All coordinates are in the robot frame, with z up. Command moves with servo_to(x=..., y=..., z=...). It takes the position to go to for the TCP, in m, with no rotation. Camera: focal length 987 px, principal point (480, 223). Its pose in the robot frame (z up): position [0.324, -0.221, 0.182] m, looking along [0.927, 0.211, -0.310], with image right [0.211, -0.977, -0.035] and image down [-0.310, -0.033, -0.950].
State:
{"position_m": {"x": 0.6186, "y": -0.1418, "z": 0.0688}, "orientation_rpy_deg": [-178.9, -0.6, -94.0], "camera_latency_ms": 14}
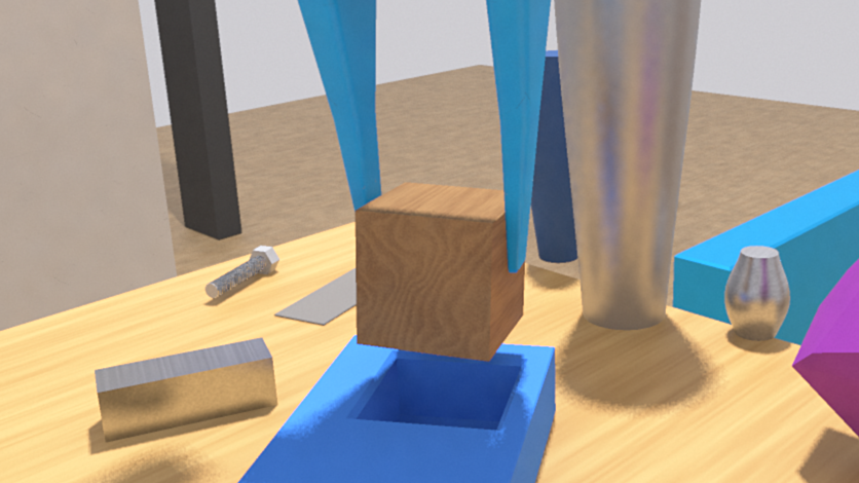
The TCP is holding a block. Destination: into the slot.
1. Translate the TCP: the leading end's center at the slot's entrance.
servo_to(x=0.6061, y=-0.1436, z=0.0539)
